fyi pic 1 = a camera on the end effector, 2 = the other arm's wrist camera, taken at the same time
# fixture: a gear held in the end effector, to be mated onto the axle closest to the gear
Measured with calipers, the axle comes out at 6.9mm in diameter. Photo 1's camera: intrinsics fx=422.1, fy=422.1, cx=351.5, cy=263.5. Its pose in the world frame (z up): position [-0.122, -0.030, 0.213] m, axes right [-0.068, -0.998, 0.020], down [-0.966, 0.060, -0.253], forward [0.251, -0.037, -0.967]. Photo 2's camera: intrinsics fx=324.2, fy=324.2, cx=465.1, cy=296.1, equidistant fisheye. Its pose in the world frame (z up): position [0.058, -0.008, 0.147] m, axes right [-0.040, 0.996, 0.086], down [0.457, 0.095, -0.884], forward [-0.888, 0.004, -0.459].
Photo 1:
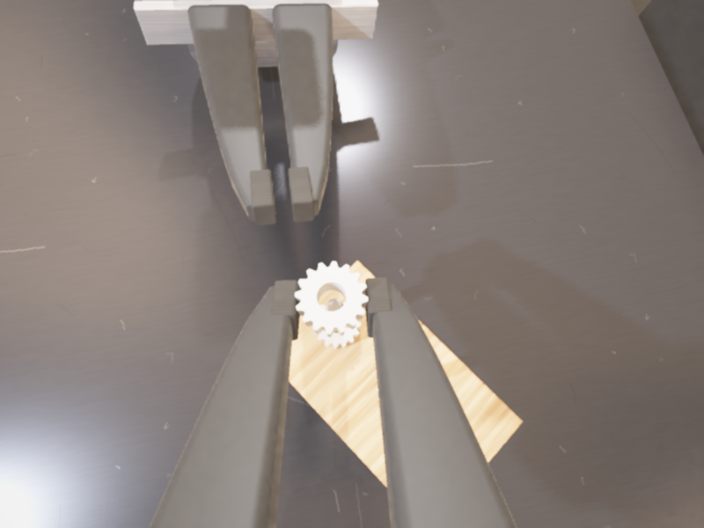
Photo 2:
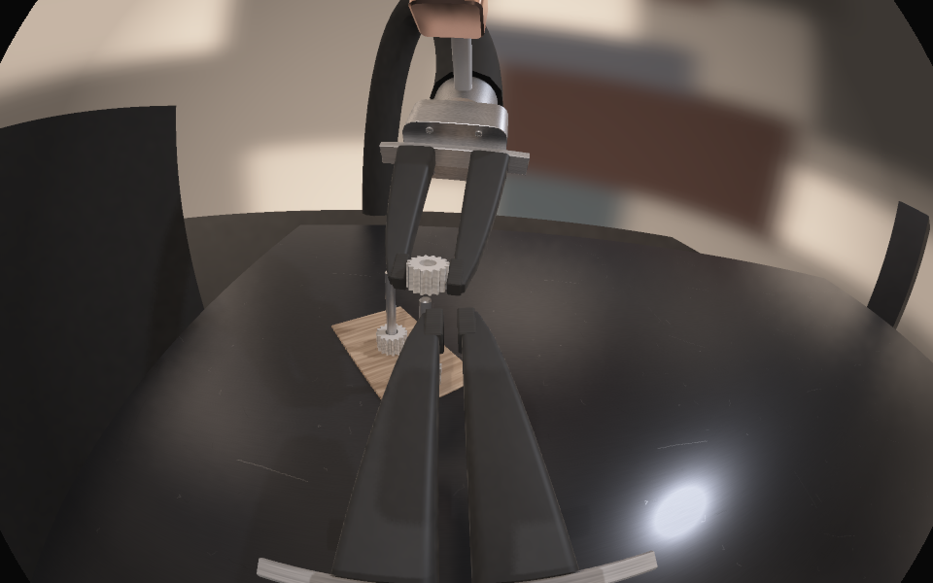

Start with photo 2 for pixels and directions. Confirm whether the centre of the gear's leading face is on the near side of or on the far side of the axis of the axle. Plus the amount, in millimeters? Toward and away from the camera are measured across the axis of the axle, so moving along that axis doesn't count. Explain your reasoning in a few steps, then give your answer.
Lower end at (427, 286), axle at (425, 298)
Gap along the axis ≈ 7.9 mm
Pushed straight on, it lands at (426, 298)
Its miss has a component of 0.1 px to the near side
Scale that way ≈ 0.86 px/mm
Offset = 0.1 / 0.86 = 0.1 mm
Answer: 0.1 mm to the near side
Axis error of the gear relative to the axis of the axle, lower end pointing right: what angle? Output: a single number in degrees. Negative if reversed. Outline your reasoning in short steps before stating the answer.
Lower end at (427, 286)
10 mm back along its center line: (427, 268)
If it were straight, that would be at (427, 268)
The difference has a component of 0.2 px left
At about 1.9 px/mm, that's 0.2 / 1.9 = 0.1 mm
Its top leans asin(0.1 / 10) = 1° that way, so its lower end points right
Answer: 1
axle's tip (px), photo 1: (334, 307)
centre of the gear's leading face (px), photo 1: (332, 303)
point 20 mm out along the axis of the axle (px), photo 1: (333, 297)
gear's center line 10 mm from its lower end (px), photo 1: (331, 298)
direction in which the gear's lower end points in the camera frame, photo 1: [-0.03, 0.26, 0.97]
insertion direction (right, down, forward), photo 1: [-0.02, 0.25, 0.97]
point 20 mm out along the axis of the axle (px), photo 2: (426, 265)
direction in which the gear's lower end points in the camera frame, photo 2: [-0.08, 0.88, 0.46]
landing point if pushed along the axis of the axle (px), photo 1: (332, 307)
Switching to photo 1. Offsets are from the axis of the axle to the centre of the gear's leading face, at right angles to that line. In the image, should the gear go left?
No
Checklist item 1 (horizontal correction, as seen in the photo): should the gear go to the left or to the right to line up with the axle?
Right
